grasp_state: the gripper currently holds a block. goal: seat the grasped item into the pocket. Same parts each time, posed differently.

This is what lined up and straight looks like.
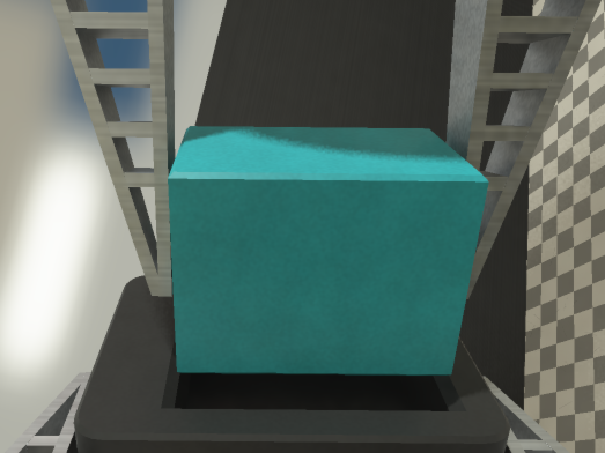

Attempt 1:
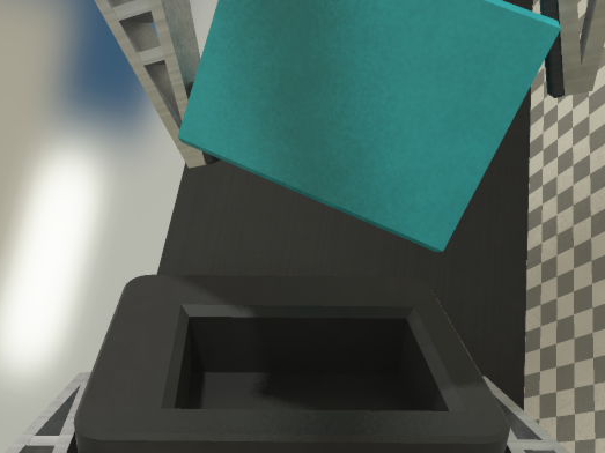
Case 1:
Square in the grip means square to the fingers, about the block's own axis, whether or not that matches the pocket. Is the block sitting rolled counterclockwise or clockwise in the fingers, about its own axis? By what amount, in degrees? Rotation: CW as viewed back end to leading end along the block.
4° counterclockwise
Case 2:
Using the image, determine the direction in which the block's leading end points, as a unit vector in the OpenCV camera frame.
[-0.33, 0.85, 0.41]
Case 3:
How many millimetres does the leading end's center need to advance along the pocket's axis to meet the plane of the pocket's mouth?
33.8 mm

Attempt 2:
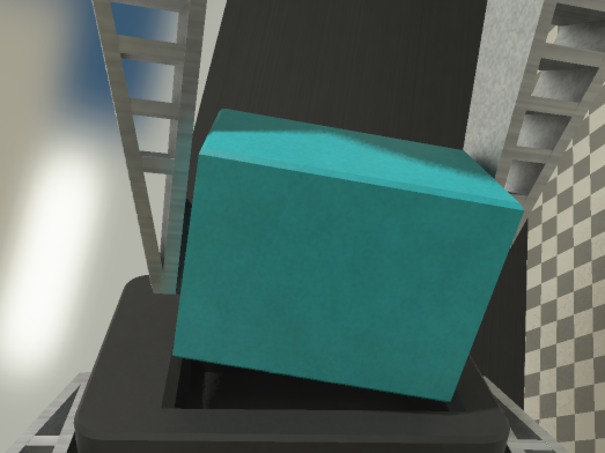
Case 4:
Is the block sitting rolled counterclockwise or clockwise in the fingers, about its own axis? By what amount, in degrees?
14° clockwise
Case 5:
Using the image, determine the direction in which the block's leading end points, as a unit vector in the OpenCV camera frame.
[-0.16, 0.88, 0.44]
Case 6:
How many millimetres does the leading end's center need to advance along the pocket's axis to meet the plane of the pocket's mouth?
5.9 mm
